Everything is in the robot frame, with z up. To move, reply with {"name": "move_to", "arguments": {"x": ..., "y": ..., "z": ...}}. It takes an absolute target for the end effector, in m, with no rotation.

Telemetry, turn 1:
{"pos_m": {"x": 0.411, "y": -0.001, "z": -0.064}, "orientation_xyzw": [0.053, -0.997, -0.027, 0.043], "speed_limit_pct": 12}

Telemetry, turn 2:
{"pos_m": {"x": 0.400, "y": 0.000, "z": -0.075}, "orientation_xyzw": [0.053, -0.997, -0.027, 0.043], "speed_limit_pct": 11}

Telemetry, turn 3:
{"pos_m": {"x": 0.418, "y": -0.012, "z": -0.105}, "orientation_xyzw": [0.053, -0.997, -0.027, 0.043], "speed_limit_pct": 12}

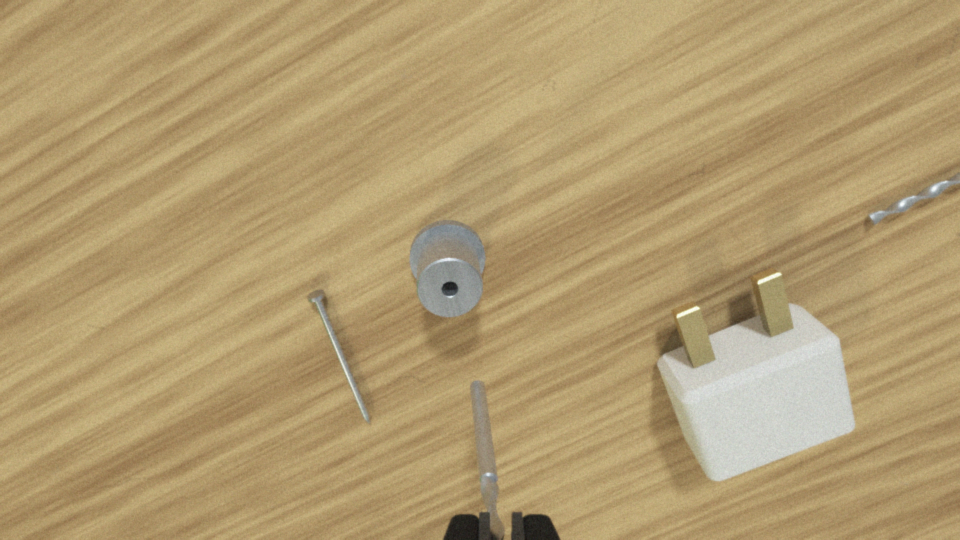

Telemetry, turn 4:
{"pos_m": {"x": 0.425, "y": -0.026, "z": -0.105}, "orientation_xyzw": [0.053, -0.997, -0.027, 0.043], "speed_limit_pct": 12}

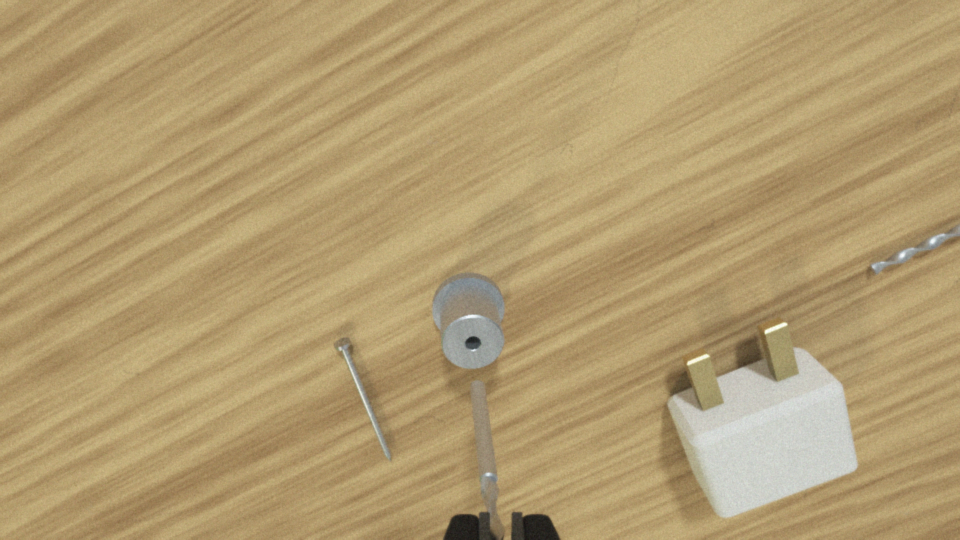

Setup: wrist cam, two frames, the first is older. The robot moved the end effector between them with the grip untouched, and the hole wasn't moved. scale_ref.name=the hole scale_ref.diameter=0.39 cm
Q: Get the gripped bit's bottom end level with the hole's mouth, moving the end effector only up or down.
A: {"name": "move_to", "arguments": {"x": 0.425, "y": -0.026, "z": -0.118}}
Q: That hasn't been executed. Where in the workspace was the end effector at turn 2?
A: {"x": 0.400, "y": 0.000, "z": -0.075}
